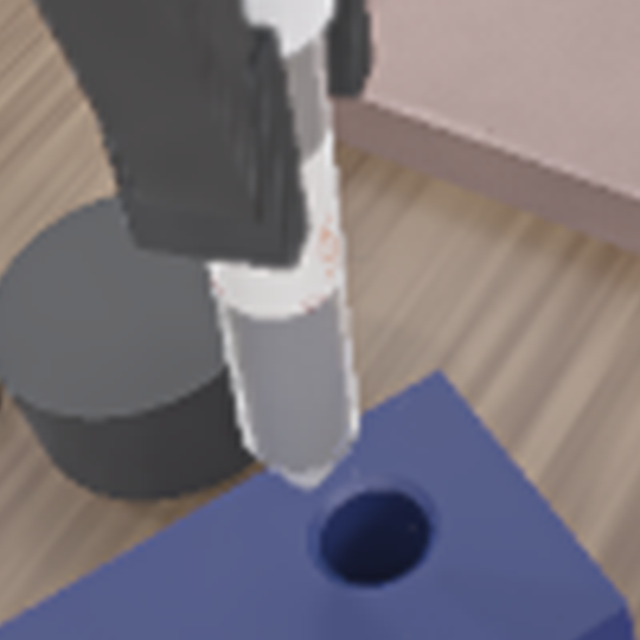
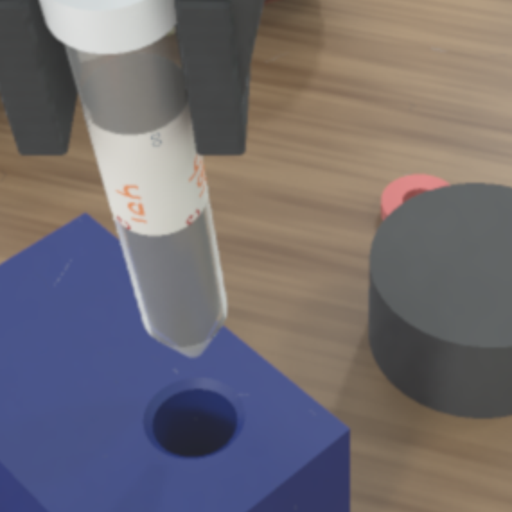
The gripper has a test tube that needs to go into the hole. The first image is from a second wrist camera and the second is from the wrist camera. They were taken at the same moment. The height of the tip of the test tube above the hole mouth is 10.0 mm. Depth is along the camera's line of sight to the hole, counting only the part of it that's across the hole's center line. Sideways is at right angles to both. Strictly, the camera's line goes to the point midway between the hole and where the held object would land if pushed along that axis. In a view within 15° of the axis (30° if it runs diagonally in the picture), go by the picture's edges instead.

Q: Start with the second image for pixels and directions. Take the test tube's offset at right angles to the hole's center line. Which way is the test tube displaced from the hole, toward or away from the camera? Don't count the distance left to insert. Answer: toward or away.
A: away
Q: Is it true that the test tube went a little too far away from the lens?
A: Yes
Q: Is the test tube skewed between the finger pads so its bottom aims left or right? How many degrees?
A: right, 1°
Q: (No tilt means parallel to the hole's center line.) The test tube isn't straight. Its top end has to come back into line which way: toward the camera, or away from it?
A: away
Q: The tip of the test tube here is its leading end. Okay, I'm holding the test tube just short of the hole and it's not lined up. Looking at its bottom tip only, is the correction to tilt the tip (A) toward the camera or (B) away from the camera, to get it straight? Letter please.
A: A
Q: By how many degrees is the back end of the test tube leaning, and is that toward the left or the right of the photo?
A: 3°, toward the left.
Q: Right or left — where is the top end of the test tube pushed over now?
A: It is pushed over to the left.
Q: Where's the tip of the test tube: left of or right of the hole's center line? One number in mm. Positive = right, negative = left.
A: 1
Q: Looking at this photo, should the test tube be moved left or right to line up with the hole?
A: It should be moved left.
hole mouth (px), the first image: [372, 530]
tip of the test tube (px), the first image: [308, 476]
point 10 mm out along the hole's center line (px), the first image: [355, 484]
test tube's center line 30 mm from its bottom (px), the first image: [285, 322]
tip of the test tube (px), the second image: [193, 348]
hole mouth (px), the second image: [194, 417]
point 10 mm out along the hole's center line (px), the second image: [188, 378]
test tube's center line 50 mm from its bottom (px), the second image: [146, 143]
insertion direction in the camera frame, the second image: [0.00, 0.68, 0.73]
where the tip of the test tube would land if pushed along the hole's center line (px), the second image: [199, 388]
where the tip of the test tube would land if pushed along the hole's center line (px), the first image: [327, 523]
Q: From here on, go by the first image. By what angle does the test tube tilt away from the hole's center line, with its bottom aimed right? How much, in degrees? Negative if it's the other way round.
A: -8
